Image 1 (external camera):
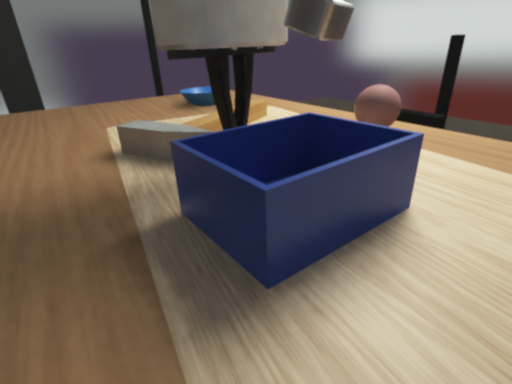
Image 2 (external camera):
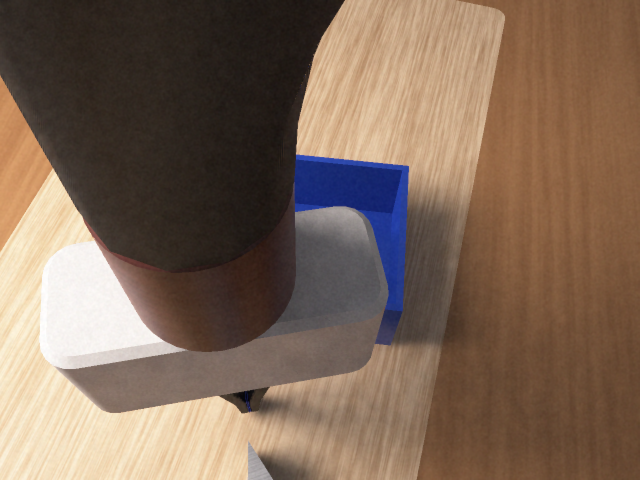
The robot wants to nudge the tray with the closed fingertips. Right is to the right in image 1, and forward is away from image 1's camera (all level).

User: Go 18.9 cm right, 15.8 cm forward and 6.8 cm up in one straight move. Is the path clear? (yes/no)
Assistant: yes
